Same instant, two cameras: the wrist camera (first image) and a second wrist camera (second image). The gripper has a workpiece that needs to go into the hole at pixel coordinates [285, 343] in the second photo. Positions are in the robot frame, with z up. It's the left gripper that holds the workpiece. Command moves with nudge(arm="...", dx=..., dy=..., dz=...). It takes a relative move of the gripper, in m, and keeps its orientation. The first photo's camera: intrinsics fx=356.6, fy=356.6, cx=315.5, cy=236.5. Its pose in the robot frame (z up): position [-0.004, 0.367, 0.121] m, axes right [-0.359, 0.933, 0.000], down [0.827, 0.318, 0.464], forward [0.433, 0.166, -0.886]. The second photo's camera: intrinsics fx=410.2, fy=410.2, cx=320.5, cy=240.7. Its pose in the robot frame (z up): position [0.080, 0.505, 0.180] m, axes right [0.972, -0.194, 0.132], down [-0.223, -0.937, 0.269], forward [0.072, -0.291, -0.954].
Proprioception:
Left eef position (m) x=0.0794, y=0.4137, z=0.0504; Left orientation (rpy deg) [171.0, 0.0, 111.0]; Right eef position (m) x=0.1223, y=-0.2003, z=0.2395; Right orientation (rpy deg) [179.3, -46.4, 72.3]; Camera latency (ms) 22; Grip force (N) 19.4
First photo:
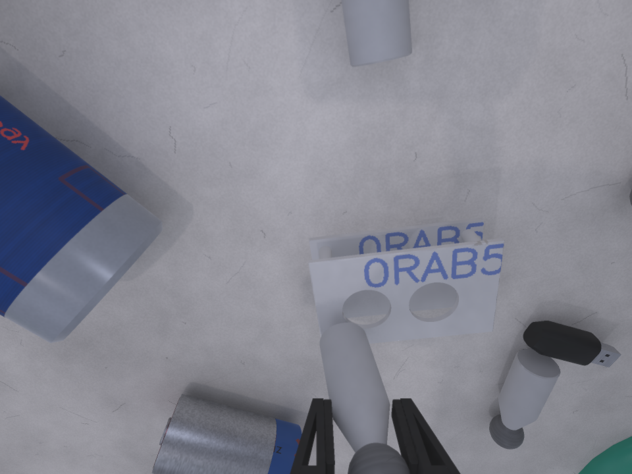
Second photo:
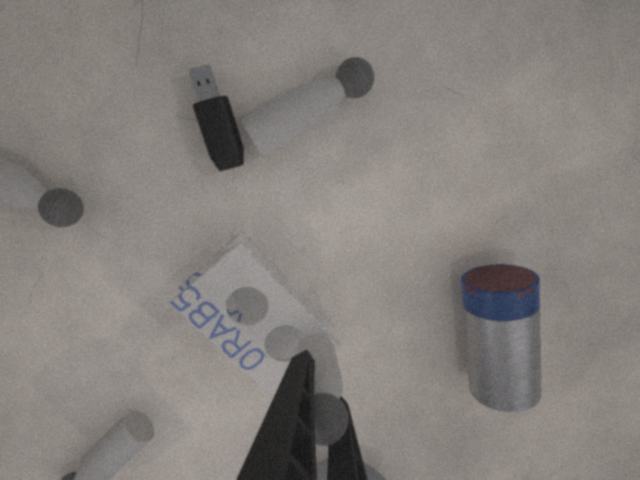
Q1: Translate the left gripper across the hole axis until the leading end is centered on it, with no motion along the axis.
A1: nudge(arm="left", dx=-0.0120, dy=0.0047, dz=0.0000)
